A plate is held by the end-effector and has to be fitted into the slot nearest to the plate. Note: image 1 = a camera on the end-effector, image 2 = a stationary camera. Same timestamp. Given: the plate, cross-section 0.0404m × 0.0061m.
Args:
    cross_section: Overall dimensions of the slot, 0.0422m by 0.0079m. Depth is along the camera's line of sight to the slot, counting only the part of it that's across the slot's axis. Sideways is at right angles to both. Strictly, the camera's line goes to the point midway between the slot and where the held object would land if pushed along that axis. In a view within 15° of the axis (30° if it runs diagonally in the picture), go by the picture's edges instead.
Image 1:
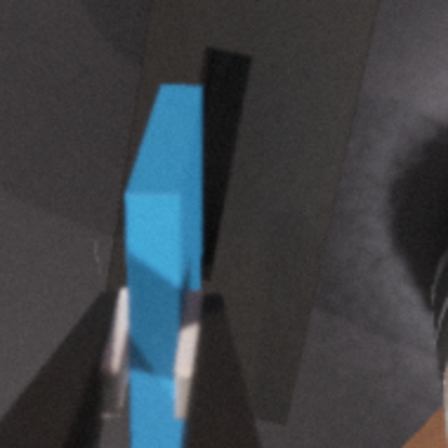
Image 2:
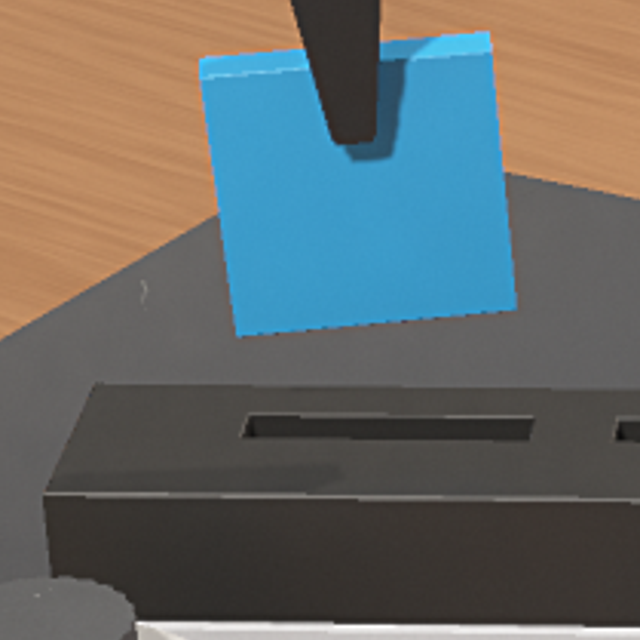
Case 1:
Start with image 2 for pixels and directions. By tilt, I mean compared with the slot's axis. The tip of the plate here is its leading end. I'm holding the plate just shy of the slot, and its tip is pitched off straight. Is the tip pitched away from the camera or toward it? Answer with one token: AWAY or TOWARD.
AWAY
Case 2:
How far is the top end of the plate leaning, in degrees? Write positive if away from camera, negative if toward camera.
-6°
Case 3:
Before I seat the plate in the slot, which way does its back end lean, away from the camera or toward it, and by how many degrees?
Toward the camera, by 6 degrees.
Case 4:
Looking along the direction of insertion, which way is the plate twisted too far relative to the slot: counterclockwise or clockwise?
counterclockwise
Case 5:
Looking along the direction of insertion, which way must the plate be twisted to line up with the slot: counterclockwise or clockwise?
clockwise
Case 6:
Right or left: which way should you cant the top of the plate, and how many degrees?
Right, 3 degrees
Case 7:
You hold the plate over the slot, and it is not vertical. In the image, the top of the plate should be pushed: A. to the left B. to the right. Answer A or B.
B
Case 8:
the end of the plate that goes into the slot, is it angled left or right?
right
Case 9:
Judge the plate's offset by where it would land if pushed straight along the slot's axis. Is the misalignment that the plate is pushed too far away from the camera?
Yes
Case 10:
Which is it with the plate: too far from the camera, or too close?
Too far from the camera, 1.1 mm.
